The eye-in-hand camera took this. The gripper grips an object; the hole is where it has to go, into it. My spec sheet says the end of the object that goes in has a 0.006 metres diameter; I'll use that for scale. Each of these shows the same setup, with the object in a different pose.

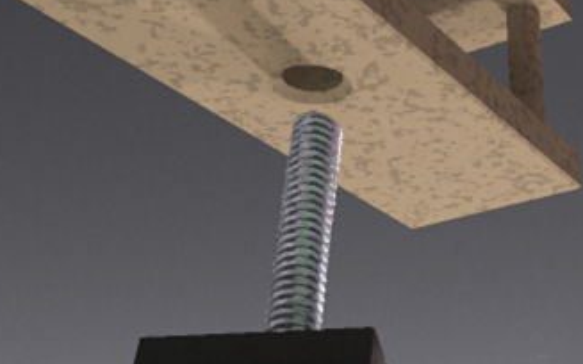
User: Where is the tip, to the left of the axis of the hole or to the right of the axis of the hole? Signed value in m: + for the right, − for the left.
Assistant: 0.0005
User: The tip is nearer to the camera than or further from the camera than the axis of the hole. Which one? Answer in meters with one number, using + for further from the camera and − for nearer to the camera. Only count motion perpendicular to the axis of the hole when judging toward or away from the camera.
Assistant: 0.0019
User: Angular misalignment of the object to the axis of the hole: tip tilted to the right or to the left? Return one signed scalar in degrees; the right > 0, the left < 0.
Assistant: 6
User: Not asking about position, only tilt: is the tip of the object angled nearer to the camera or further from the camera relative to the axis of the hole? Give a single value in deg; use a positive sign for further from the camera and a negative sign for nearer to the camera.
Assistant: 17
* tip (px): (317, 128)

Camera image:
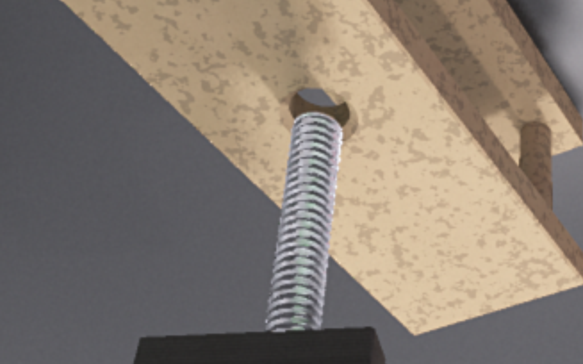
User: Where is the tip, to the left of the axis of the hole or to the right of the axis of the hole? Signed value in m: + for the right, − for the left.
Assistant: 0.0000
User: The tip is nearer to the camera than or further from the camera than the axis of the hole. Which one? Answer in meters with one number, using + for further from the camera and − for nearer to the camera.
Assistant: 0.0000
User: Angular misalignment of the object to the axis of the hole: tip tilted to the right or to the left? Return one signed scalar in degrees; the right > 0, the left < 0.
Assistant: 0
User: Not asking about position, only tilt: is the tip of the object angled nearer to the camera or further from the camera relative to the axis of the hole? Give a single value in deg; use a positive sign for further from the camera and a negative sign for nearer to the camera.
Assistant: 0
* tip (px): (317, 128)
